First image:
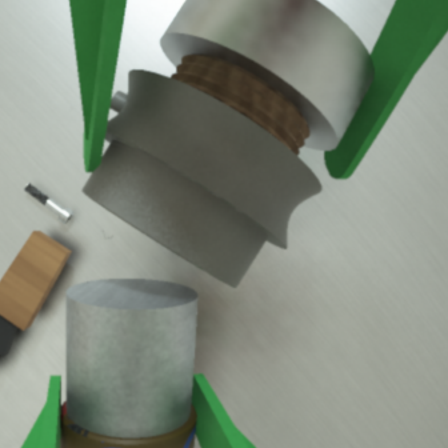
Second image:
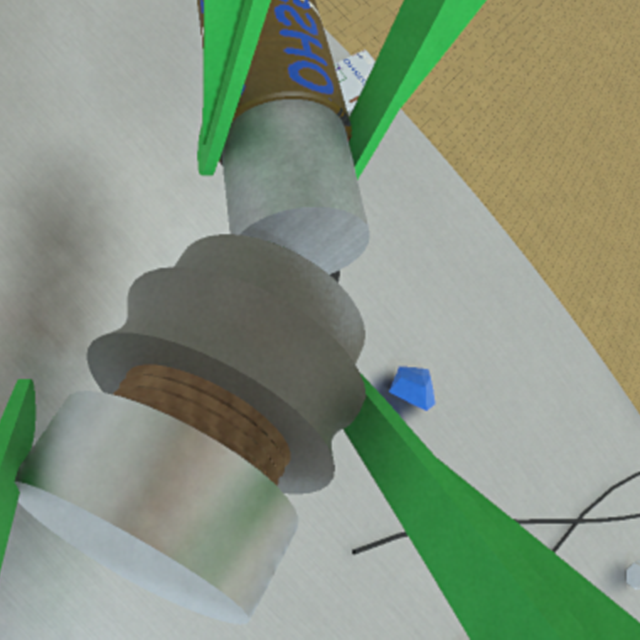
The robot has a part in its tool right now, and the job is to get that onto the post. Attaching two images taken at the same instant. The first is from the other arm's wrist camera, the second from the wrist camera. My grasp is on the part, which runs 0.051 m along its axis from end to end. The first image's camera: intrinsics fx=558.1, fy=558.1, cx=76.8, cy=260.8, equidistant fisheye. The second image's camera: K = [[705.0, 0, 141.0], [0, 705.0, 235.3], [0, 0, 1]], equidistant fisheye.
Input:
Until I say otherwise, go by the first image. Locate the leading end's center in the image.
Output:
x=159, y=238
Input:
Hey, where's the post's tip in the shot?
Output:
x=132, y=292
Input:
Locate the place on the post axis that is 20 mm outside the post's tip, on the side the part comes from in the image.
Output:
x=133, y=188
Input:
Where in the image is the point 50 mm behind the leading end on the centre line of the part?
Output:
x=282, y=34
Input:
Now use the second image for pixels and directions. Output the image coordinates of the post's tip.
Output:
x=301, y=247
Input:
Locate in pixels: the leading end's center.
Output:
x=269, y=306
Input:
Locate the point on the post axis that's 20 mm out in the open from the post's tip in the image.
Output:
x=316, y=348
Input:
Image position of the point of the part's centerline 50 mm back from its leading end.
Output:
x=127, y=553
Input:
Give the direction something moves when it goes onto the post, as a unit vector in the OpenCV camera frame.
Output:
[-0.02, -0.84, 0.54]
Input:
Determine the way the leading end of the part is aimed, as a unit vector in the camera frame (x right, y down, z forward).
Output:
[0.50, -0.70, 0.52]
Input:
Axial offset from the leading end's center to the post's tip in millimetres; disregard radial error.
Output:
10 mm
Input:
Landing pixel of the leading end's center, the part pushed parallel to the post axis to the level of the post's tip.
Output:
x=263, y=260
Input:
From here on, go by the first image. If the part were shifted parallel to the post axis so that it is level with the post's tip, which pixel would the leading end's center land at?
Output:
x=157, y=286
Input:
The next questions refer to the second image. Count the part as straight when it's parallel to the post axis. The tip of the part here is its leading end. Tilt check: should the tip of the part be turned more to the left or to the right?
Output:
left
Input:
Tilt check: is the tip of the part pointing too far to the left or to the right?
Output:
right
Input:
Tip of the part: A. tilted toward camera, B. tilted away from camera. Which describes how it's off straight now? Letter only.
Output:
B
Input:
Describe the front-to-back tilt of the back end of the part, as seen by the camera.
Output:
Leaning toward the camera
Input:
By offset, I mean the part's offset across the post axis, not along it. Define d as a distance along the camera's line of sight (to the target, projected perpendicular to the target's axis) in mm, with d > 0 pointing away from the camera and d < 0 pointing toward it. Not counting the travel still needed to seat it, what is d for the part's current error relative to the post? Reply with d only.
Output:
3
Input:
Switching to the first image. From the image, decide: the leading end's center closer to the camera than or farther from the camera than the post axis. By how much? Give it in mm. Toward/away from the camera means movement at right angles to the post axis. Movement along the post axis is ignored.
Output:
farther, 6 mm
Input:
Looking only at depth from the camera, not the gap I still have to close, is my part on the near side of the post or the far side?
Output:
It's on the far side.
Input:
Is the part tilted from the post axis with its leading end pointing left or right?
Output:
left
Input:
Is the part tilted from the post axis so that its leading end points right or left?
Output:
left
